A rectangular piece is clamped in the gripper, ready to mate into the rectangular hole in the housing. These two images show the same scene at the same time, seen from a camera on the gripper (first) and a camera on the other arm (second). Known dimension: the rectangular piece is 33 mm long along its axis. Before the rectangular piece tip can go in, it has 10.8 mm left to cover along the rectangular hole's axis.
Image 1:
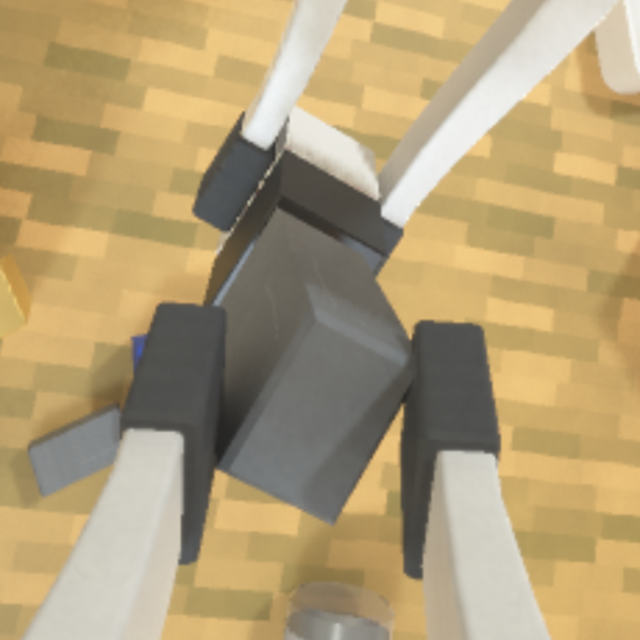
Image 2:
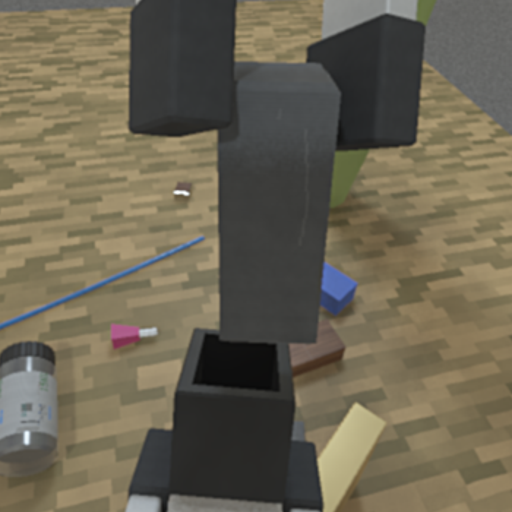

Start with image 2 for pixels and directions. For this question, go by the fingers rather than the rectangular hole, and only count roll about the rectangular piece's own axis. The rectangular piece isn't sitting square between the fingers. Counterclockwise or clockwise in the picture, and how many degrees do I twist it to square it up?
Counterclockwise, 27°
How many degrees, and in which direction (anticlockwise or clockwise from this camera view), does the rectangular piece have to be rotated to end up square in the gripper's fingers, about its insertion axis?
27°, anticlockwise
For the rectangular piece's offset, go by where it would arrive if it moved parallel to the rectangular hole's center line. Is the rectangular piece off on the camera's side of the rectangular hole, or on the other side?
the camera's side
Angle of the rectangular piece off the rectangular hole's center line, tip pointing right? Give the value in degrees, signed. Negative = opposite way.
3
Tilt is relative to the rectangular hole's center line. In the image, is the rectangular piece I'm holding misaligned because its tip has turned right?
Yes
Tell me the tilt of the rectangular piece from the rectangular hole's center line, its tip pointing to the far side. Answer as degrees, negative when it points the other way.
11
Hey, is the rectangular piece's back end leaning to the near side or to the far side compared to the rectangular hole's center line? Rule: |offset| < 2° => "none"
near side
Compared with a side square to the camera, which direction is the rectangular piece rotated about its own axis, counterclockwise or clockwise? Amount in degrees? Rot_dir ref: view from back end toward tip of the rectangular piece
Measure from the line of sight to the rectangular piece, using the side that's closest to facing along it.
counterclockwise, 1°
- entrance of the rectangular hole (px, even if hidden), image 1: (292, 287)
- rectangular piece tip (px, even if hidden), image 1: (284, 287)
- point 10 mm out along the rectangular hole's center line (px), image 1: (289, 328)
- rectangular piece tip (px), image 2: (268, 310)
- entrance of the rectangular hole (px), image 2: (238, 359)
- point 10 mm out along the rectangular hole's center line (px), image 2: (243, 300)
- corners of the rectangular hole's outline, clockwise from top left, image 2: (204, 332), (276, 339), (280, 392), (191, 384)
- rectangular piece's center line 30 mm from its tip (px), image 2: (277, 95)
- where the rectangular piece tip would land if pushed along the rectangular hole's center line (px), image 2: (261, 377)
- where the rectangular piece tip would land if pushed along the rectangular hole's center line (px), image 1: (287, 247)
